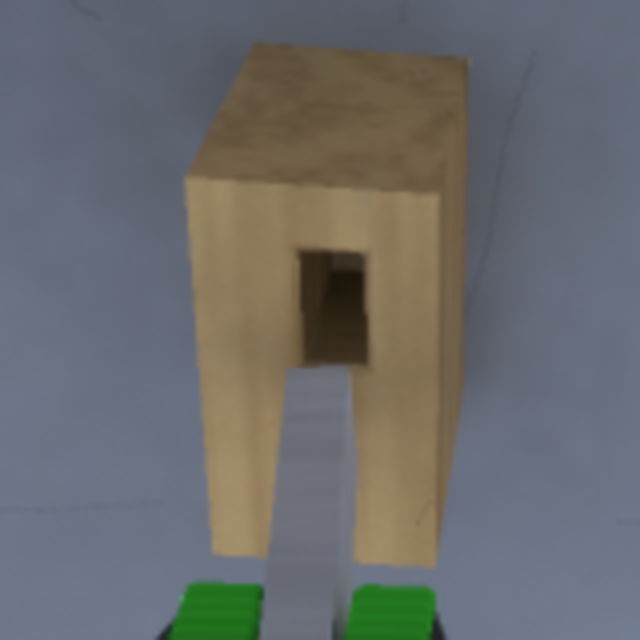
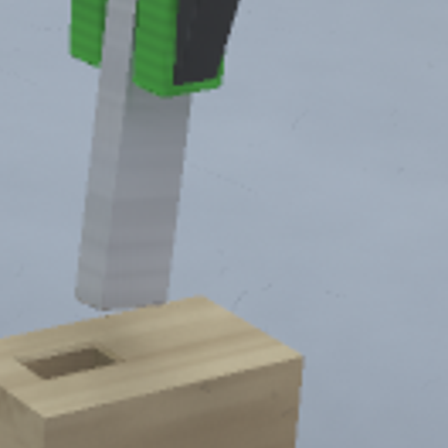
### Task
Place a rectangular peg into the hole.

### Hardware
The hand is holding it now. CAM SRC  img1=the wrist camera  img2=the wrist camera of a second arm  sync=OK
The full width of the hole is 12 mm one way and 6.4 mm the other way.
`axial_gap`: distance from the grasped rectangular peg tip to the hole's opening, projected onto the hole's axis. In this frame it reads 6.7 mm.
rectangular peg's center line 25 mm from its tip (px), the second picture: (141, 120)
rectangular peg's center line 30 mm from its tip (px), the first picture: (307, 621)
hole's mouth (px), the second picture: (70, 359)
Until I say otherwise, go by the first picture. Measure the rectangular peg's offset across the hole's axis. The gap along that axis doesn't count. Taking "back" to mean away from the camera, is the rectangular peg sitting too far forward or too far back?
too far back
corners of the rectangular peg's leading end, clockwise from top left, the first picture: (294, 369), (343, 367), (352, 453), (305, 455)
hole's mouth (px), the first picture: (333, 311)
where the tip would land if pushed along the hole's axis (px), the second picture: (117, 349)
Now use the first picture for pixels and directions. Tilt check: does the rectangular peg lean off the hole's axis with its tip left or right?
left
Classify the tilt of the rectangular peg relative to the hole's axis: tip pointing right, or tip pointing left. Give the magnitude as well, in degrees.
left, 7°
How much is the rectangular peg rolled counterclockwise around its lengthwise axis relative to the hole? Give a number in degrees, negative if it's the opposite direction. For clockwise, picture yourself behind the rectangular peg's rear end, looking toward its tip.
3
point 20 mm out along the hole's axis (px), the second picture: (78, 219)
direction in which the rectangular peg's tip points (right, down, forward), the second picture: [-0.12, 0.97, 0.21]
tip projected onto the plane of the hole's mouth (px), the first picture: (332, 379)
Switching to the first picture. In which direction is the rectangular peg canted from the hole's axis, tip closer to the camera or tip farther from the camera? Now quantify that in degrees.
closer, 5°
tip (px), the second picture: (120, 303)
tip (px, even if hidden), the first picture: (323, 412)
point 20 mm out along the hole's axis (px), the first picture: (303, 410)
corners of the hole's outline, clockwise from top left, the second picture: (19, 359), (94, 342), (120, 360), (45, 377)
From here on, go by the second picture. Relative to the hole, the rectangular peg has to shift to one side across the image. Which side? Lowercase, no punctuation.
left
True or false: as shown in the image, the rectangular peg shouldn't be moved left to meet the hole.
False
